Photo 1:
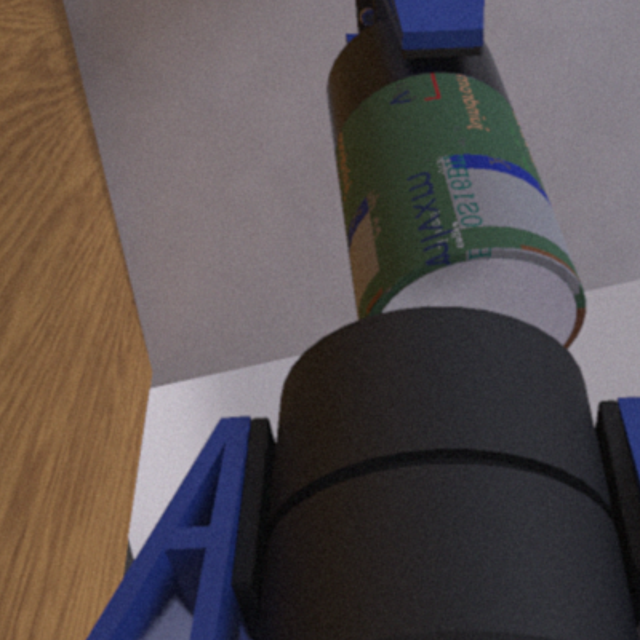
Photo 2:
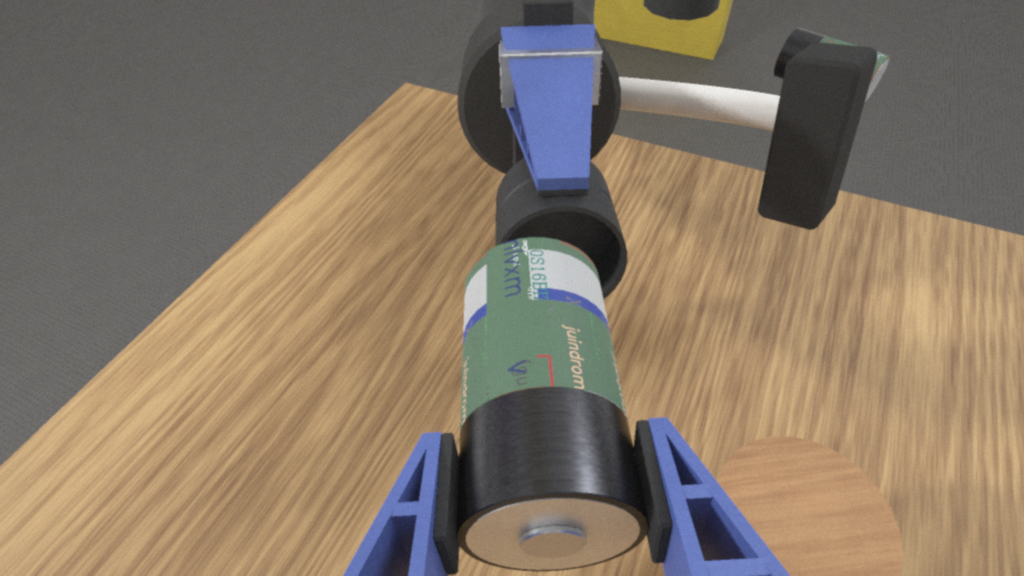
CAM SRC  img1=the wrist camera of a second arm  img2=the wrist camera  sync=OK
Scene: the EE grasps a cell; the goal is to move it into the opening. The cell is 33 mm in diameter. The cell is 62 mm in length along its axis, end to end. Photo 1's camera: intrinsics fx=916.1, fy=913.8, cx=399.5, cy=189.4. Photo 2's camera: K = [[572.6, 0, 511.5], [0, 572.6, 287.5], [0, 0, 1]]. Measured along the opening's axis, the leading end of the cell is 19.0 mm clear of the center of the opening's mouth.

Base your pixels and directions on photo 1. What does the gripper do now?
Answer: Swing the cell's back end 7 degrees to the right, pivoting on its tip. Move the cell 6 mm to the left and 9 mm nearer to the camera. Then push it straight in.
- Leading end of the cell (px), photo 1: [475, 330]
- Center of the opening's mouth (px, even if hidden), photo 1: [433, 406]
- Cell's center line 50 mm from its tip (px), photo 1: [420, 121]
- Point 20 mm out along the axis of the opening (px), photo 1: [426, 285]
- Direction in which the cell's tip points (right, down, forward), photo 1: [0.14, 0.66, -0.74]
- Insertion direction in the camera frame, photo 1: [0.02, 0.66, -0.75]
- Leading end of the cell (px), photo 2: [531, 287]
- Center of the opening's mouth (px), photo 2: [561, 264]
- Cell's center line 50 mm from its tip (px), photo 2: [547, 477]
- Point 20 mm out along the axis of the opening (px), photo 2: [567, 310]
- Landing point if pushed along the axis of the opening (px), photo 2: [528, 245]
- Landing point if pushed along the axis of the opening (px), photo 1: [487, 445]
